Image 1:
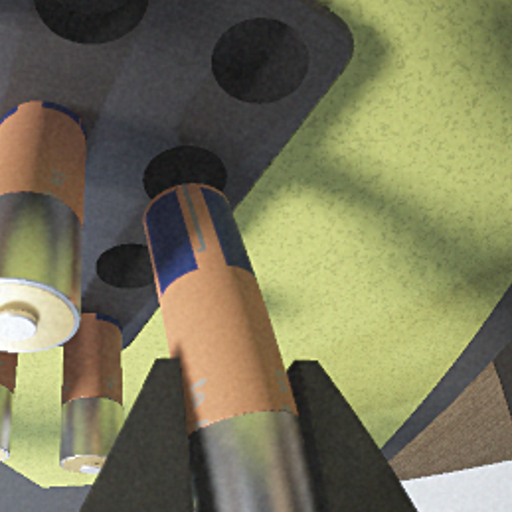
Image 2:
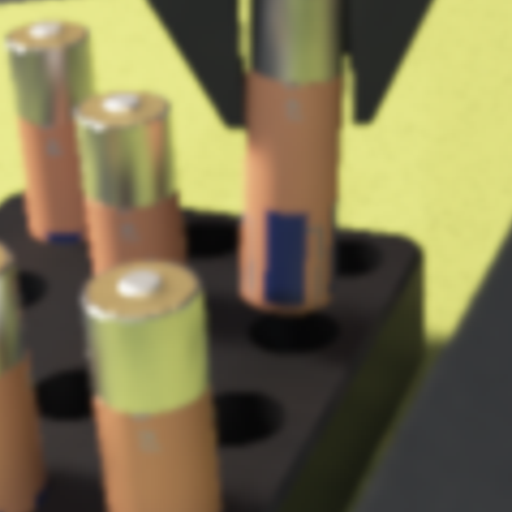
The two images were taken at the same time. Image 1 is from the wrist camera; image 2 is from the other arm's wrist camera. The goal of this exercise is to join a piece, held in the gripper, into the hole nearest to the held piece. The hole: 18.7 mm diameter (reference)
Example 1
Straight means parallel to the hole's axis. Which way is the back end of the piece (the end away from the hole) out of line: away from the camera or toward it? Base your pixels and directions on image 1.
Away from the camera
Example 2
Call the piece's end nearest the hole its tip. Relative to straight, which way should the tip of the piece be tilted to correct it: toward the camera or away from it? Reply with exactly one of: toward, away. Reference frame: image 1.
away
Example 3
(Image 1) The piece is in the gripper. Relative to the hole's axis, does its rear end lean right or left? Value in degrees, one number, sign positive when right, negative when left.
+5
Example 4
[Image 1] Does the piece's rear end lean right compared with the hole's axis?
yes
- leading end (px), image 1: (186, 215)
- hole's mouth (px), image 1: (185, 179)
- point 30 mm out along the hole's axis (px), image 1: (204, 283)
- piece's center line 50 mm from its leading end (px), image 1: (245, 447)
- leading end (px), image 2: (287, 290)
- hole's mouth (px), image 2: (293, 331)
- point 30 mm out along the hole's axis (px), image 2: (286, 198)
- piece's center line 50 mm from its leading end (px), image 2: (297, 52)
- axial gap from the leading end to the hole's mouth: 10.5 mm
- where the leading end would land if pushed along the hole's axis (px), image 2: (290, 335)
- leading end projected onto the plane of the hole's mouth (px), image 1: (180, 184)
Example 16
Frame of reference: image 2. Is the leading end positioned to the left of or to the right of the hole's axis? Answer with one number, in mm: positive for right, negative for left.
-0.8
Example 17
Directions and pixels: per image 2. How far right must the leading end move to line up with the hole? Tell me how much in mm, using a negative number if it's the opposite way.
+0.8
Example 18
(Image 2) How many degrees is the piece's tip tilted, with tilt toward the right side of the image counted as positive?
-5°
